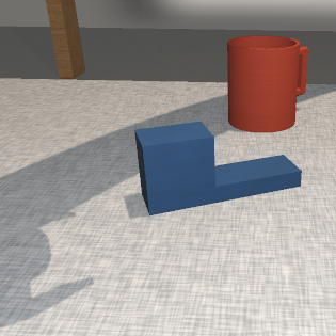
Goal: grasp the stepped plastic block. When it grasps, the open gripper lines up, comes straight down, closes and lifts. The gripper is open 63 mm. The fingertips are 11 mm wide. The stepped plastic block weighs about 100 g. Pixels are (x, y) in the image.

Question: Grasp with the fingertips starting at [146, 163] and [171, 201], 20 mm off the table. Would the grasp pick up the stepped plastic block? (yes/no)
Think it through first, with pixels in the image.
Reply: Way in: clear.
The fingers overlap it by 33 mm from their tips.
Width at the pads: 32 mm
Once gripped, the pads press on it head-on.
Weight: about 100 g
Center of mass: [198, 169], 32 mm horizontally from the middle of where it's gripped
The pads can hold that.
Answer: yes
